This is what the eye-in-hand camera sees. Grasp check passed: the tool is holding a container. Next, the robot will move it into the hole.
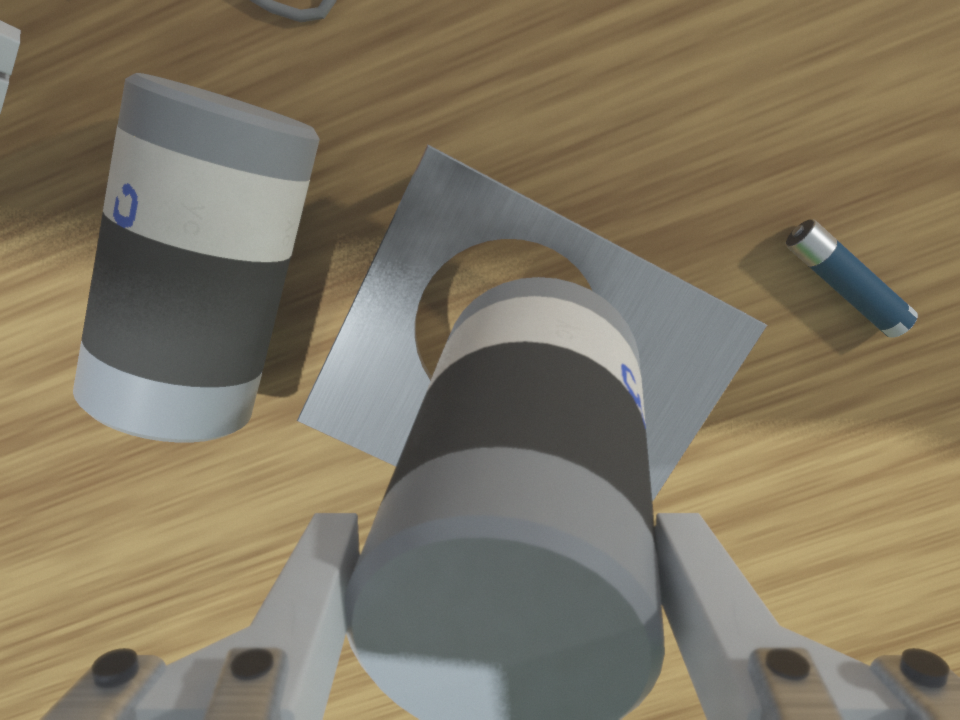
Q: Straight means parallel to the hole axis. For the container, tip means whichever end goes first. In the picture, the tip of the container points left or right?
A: right
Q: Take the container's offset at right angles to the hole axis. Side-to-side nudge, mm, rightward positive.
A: -7 mm
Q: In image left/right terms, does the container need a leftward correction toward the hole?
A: Yes
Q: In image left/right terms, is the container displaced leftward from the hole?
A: No
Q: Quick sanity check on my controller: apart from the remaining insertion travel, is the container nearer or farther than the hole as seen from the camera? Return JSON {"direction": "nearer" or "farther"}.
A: {"direction": "farther"}
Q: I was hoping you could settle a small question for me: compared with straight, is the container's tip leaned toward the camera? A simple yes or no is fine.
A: Yes
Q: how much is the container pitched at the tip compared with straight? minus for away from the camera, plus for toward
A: +10°
